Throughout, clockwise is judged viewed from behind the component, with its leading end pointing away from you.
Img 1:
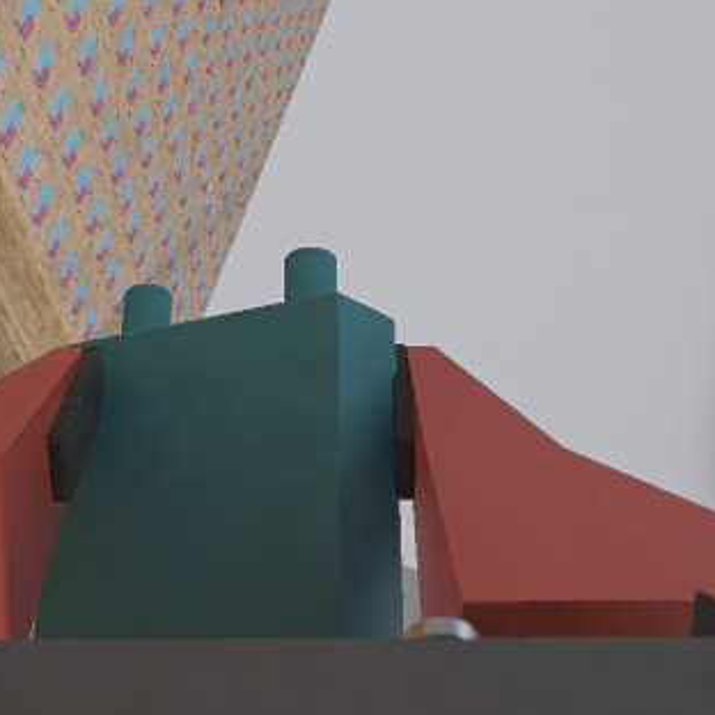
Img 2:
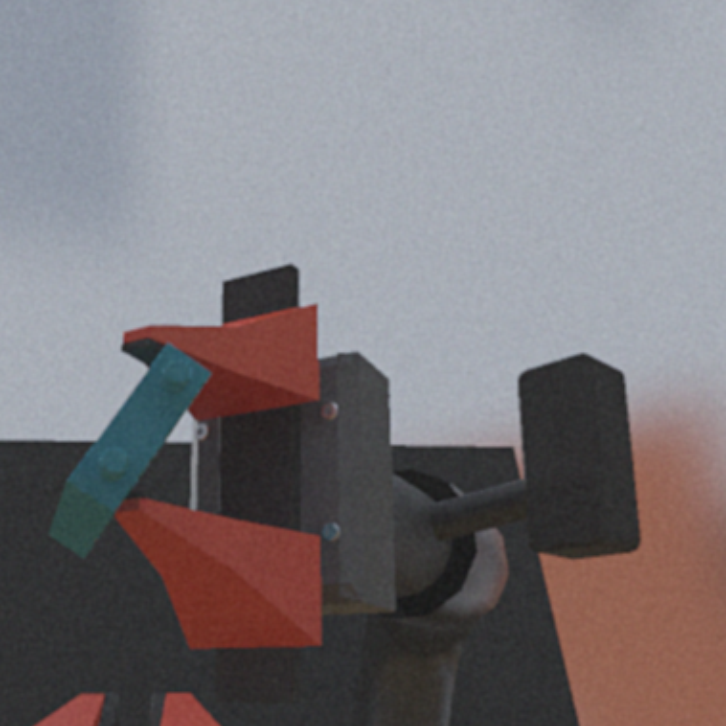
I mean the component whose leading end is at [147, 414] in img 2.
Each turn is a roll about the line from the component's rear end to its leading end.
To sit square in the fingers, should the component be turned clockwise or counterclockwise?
clockwise
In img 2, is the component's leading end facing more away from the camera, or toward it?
toward
